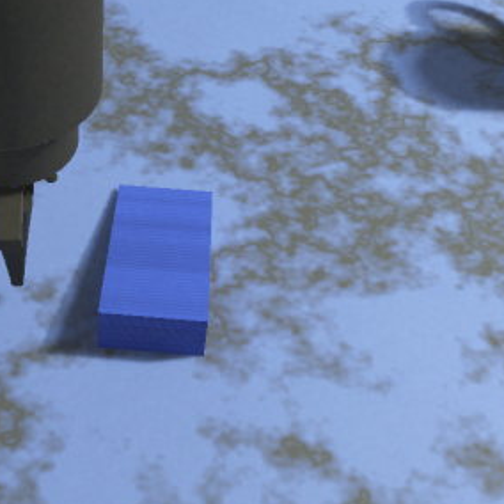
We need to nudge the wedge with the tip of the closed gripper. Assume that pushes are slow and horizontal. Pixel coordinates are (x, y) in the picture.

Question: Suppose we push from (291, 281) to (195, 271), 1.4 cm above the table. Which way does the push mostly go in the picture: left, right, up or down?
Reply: left

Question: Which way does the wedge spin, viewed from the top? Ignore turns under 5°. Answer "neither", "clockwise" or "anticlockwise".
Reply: neither
